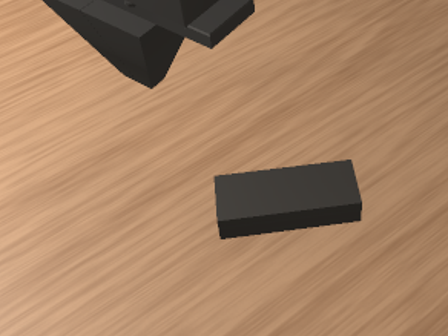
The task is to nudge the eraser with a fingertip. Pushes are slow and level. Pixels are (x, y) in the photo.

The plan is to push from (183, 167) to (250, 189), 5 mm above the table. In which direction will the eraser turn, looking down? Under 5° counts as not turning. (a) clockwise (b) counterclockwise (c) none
b
